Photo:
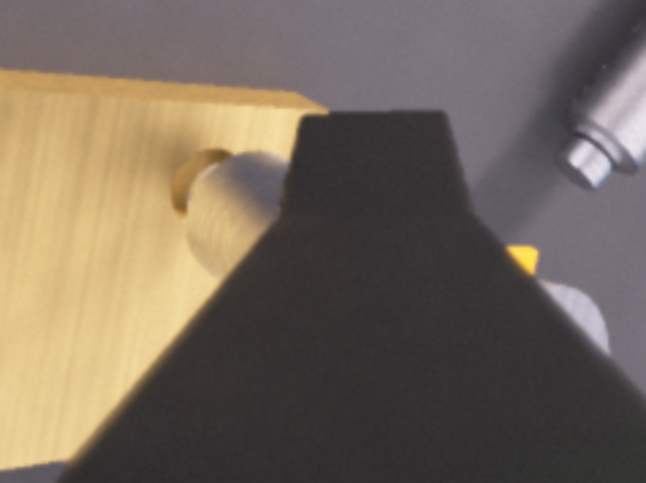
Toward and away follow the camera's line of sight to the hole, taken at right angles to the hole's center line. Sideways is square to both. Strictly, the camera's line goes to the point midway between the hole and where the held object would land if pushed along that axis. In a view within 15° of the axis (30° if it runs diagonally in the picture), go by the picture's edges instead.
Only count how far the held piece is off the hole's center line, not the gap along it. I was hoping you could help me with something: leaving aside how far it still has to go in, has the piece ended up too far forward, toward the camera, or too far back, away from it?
forward
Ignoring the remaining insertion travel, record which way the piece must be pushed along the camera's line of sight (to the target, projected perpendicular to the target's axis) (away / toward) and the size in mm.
Away, 1.1 mm
